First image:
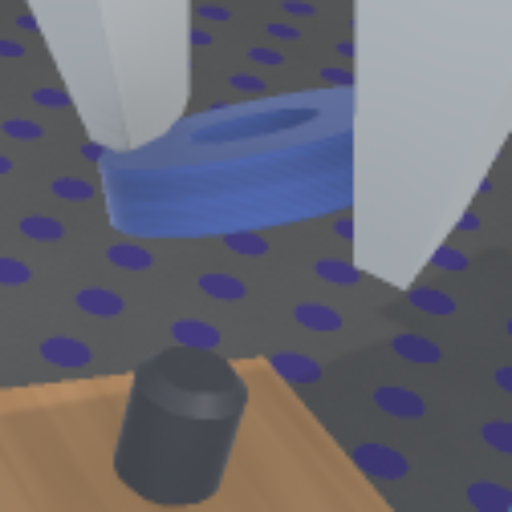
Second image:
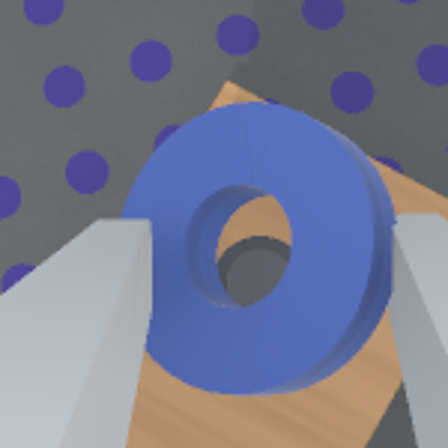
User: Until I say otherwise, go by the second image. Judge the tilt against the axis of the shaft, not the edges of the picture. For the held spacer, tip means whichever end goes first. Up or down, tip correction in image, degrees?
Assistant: Up 2°
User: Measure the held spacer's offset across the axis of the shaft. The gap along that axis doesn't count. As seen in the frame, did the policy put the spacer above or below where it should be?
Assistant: Above
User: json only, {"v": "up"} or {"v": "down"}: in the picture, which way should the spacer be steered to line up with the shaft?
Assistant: {"v": "down"}
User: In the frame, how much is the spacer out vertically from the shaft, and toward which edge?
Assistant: 1.3 mm, toward the top edge
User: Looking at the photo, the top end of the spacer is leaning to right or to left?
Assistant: left
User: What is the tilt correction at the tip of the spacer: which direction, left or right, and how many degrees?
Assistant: Left, 28°
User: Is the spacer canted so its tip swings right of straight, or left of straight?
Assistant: Right
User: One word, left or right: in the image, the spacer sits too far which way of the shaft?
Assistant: right
